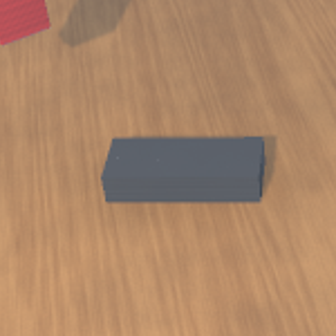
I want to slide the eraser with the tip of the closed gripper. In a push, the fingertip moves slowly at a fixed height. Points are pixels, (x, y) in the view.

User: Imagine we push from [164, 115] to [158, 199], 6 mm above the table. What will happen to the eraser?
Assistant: It slides, and turns counterclockwise by about 55° (seen from above).
